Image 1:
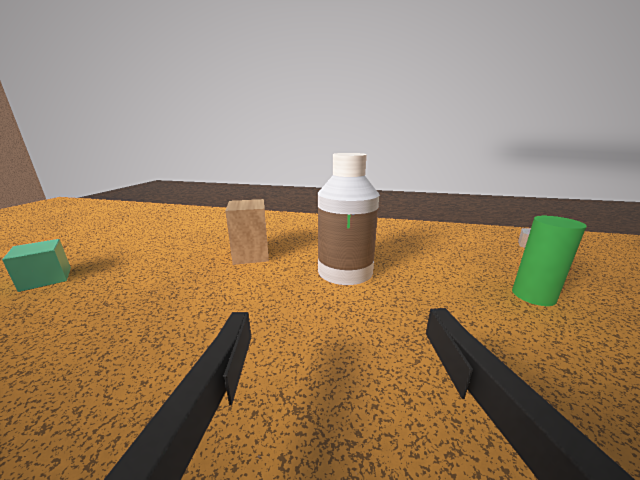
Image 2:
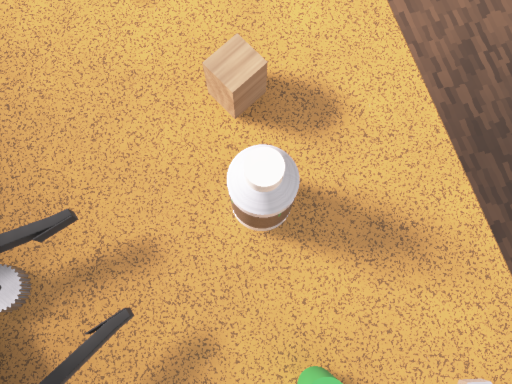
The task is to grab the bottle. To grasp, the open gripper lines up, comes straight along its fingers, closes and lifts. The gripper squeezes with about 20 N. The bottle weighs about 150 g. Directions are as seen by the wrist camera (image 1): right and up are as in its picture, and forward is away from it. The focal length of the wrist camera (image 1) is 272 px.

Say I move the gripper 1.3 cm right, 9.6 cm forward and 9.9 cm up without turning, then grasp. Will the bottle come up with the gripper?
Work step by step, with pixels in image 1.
Open fingertips: (296, 165) and (396, 165)
Their height above the table: 10.2 cm
Way in: clear.
The fingers overlap it by 0.4 cm from their tips.
They meet a corner or a slope.
That's too steep for friction to hold.
Answer: No.
